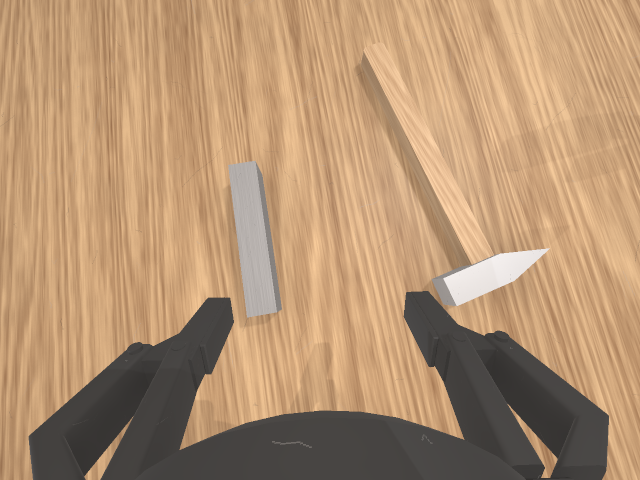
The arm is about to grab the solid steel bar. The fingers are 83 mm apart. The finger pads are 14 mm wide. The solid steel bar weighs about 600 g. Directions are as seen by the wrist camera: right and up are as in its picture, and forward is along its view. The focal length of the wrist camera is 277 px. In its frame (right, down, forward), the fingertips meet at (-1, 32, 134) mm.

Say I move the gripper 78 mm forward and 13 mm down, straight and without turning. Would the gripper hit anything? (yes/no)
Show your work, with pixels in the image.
Path of the gripper's tip: (318, 307) to (318, 299)
Height above the table: 102 mm to 23 mm
After 70 mm, a finger hits the solid steel bar at (248, 310).
Answer: yes
